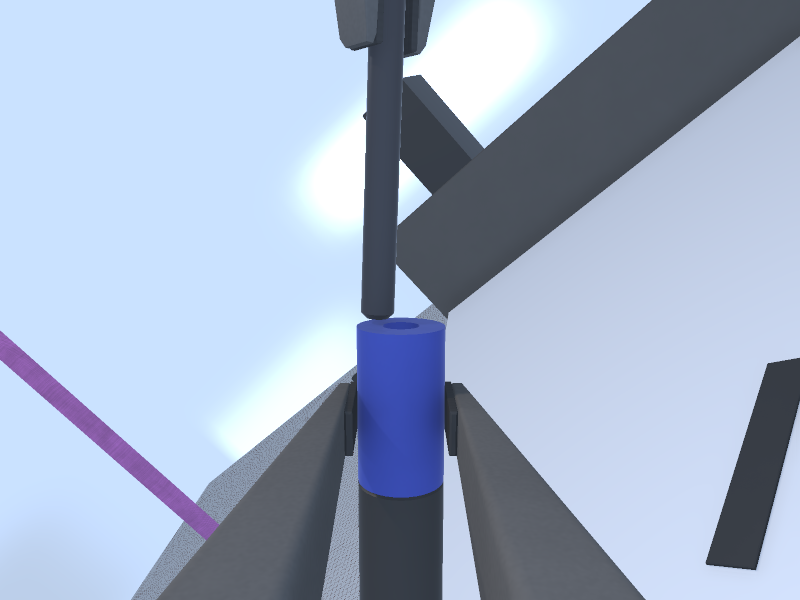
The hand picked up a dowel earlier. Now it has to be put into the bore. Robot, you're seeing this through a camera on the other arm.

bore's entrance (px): (400, 325)
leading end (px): (377, 317)
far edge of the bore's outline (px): (400, 322)
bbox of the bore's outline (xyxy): [382, 322, 419, 329]
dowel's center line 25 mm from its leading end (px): (381, 197)
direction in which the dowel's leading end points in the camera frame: [-0.04, 0.99, 0.16]
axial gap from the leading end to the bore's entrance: 1.1 mm
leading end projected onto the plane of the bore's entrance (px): (377, 322)
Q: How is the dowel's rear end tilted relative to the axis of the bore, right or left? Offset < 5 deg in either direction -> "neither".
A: neither
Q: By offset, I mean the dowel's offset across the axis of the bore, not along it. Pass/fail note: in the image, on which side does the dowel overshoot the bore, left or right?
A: Left
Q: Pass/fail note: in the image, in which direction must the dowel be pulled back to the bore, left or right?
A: Right
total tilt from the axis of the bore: 2 deg
